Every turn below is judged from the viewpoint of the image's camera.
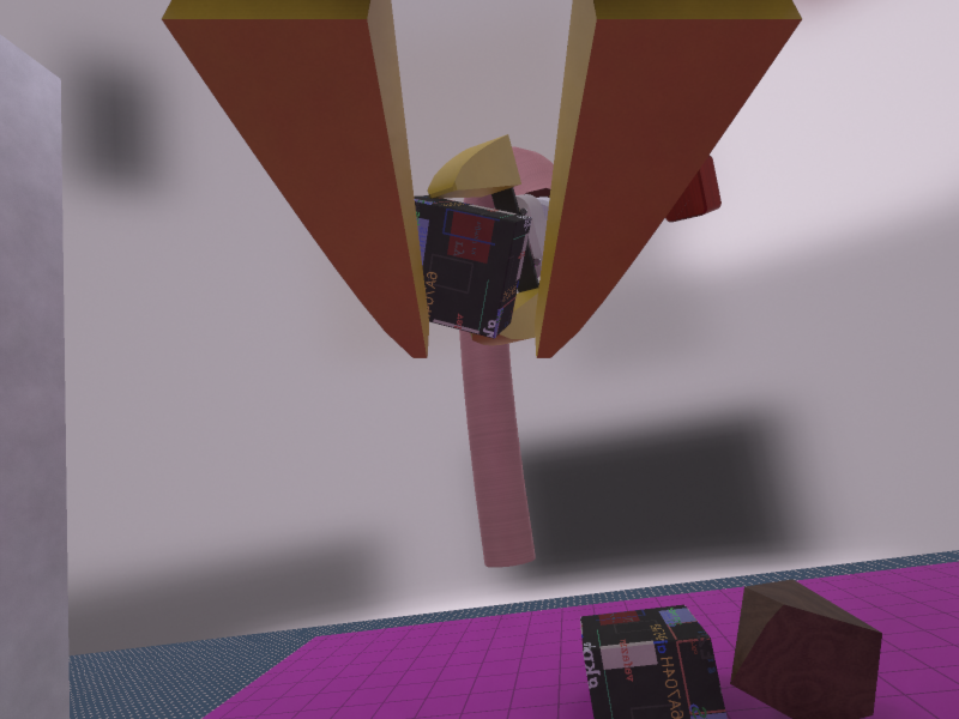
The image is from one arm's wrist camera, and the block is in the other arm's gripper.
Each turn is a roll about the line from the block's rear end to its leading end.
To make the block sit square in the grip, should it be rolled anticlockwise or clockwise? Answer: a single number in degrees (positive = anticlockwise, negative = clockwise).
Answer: 27
